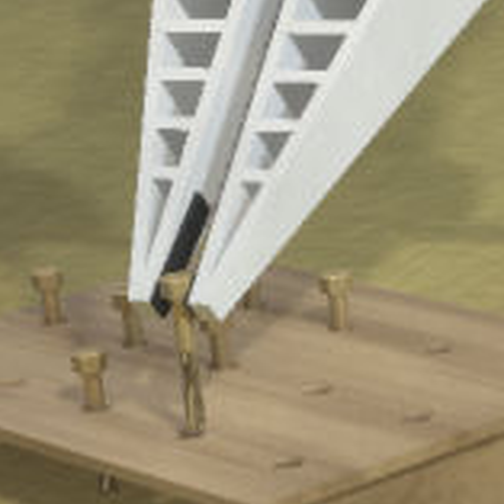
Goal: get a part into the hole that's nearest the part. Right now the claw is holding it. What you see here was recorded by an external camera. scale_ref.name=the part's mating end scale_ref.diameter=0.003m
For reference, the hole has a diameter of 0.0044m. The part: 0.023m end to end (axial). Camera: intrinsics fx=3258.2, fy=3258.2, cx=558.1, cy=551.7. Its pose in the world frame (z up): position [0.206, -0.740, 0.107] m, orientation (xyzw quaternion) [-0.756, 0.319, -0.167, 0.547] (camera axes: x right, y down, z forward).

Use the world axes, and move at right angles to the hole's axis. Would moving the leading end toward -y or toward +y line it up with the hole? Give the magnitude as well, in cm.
0.2 cm +y
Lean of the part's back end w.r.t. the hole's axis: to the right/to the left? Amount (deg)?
1° right
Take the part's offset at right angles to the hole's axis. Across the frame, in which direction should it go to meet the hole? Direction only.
left
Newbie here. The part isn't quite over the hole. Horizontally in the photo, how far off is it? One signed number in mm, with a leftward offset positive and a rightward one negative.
-1 mm
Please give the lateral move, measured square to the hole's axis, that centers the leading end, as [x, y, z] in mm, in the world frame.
[-0.6, 1.7, 0.0]
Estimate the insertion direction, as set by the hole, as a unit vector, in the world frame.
[0.00, 0.00, -1.00]
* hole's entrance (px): (187, 433)
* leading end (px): (196, 425)
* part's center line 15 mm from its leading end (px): (184, 326)
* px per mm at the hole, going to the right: 6.9
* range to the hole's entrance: 48.1 cm
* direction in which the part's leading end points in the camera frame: [0.08, 0.94, 0.34]
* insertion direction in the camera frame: [0.10, 0.93, 0.35]
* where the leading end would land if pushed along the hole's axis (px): (197, 434)
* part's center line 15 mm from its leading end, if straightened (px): (182, 327)
